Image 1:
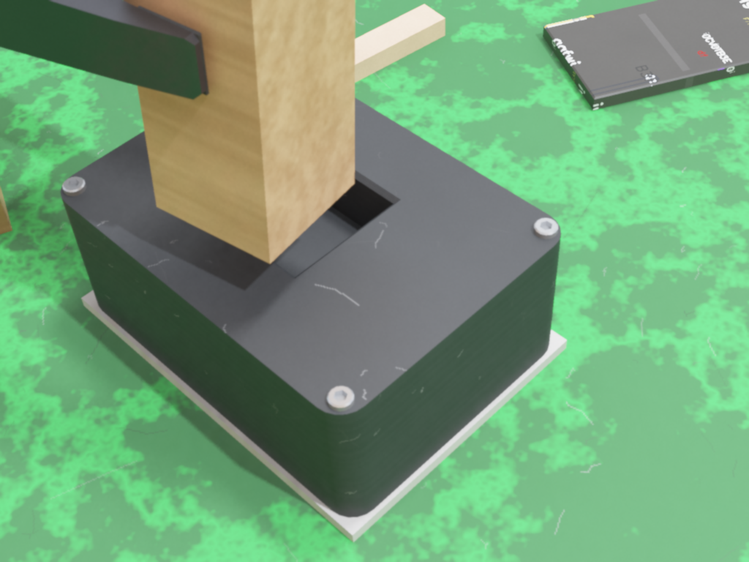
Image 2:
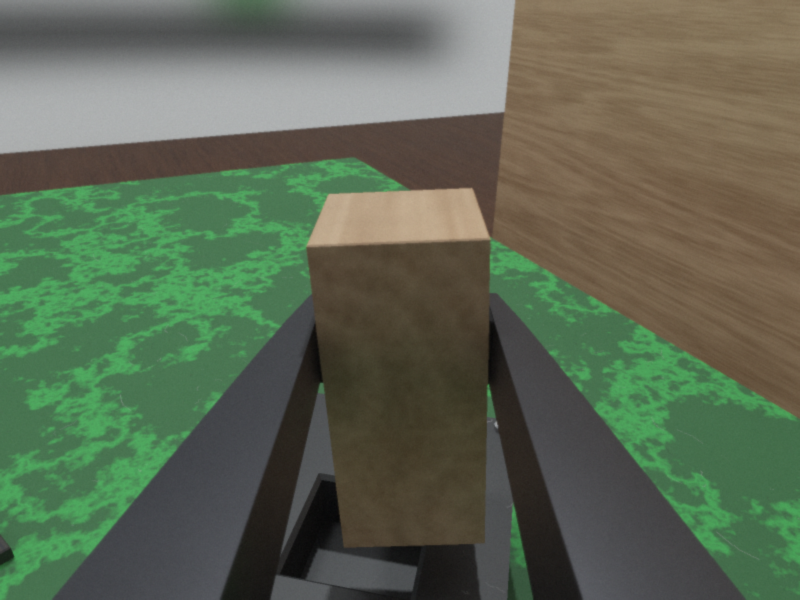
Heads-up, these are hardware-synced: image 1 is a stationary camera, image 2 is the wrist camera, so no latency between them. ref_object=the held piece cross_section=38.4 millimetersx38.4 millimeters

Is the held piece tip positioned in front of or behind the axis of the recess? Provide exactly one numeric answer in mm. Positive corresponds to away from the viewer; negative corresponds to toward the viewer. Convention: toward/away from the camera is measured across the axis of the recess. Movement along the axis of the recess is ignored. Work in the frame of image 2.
-0.9
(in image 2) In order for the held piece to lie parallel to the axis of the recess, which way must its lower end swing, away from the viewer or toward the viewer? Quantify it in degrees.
2 deg away
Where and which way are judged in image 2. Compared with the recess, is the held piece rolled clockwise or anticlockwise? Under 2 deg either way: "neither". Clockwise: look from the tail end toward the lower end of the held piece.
Anticlockwise
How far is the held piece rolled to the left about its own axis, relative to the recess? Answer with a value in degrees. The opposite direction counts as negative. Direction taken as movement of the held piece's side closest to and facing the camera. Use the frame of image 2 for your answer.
-11
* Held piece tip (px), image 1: (256, 195)
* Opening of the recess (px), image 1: (298, 203)
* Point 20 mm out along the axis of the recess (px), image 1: (291, 151)
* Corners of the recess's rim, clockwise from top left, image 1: (204, 206), (302, 140), (393, 199), (294, 273)
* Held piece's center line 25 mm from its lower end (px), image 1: (251, 123)
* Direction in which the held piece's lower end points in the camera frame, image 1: [-0.01, 0.70, 0.72]
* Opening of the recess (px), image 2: (361, 530)
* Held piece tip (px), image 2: (413, 495)
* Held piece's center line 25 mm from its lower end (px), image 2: (410, 428)
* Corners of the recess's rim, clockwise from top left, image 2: (321, 476), (432, 494), (410, 596), (278, 570)
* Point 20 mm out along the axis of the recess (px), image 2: (360, 482)
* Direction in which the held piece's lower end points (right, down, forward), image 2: [0.04, 0.89, 0.45]
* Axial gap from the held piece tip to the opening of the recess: 15.9 mm
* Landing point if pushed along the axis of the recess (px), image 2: (412, 532)
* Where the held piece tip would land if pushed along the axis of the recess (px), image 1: (263, 236)
